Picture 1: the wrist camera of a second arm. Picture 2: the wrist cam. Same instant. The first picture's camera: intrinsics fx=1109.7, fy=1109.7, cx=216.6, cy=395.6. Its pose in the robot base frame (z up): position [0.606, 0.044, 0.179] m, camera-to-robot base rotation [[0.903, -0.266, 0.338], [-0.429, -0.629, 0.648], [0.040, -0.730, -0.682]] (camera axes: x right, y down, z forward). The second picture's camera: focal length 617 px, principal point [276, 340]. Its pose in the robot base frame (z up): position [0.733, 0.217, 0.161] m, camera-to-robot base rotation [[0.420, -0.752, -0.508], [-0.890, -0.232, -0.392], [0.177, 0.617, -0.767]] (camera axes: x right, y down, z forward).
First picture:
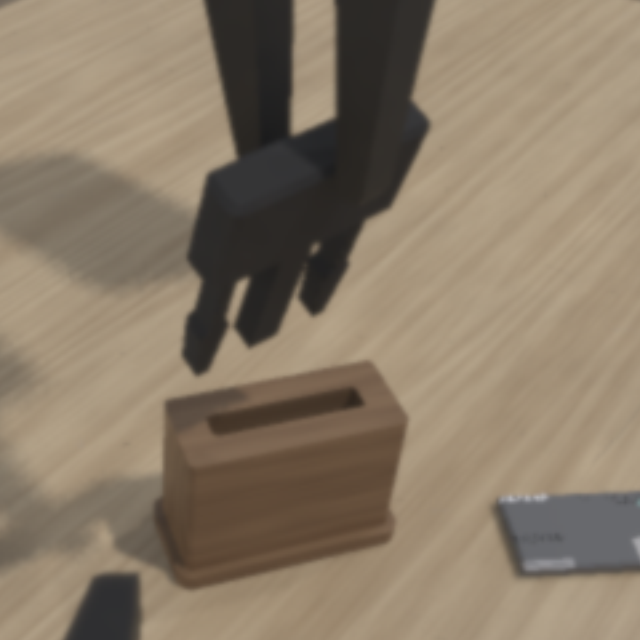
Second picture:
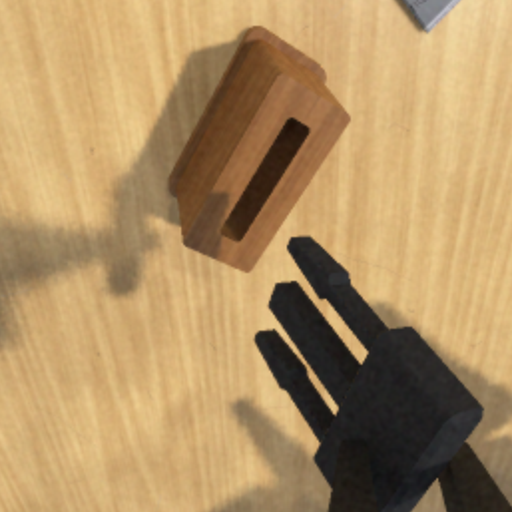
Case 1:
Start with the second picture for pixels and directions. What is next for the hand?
Swing the held buckle's tail end 14 deg left and 15 deg closer to the camera, pivoting on its leading end. Turn it 18 deg clockwise, as seen from its tail end. Shift the held buckle 4 mm right and 11 mm closer to the camera. Then slide it straight in.
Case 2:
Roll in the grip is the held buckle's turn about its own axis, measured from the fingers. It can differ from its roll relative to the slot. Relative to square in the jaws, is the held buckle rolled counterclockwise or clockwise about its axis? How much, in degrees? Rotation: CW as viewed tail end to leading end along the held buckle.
clockwise, 19 deg
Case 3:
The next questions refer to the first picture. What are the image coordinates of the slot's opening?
[286, 410]
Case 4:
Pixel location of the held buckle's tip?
[254, 332]
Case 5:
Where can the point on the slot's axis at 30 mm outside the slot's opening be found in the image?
[300, 285]
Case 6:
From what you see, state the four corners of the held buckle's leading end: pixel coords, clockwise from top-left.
[179, 354], [309, 289], [325, 311], [196, 378]
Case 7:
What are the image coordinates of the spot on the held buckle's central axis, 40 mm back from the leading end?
[310, 183]
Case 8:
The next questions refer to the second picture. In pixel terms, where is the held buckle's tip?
[280, 291]
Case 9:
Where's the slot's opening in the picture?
[263, 183]
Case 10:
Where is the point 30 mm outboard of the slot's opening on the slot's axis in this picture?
[288, 251]
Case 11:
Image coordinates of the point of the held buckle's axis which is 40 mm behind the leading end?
[393, 446]
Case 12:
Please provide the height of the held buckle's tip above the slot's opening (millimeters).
26 mm
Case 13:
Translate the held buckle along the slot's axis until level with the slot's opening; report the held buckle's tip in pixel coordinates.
[260, 229]
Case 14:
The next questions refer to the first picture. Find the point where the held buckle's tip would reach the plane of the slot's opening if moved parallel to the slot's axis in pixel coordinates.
[245, 441]
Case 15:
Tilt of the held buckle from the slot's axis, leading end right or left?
left
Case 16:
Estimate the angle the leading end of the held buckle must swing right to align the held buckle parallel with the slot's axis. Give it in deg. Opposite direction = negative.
9
